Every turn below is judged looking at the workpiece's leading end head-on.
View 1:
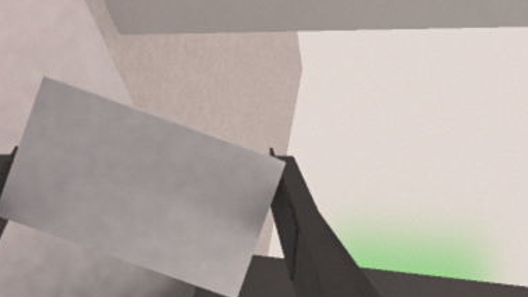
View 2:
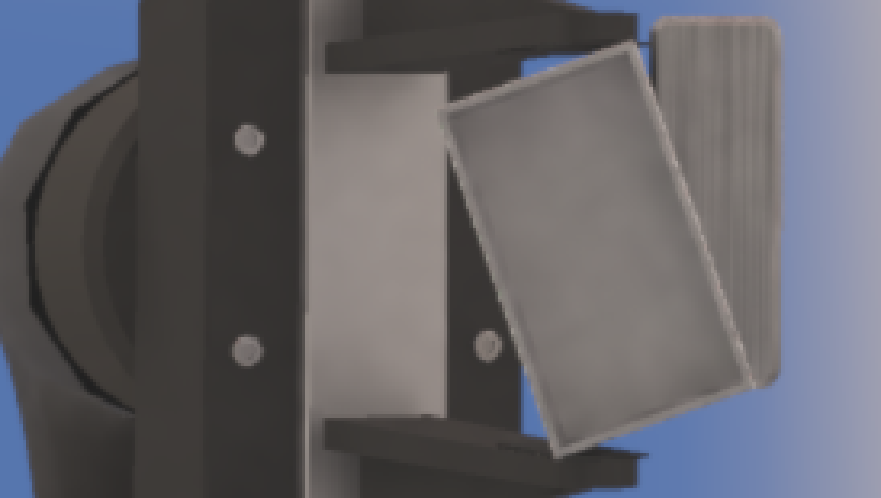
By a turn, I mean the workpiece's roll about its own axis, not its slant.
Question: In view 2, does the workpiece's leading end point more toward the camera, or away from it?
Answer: Toward

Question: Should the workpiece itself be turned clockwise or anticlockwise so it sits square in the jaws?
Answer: Clockwise

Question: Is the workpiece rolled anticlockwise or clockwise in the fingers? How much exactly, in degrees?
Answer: 19° anticlockwise
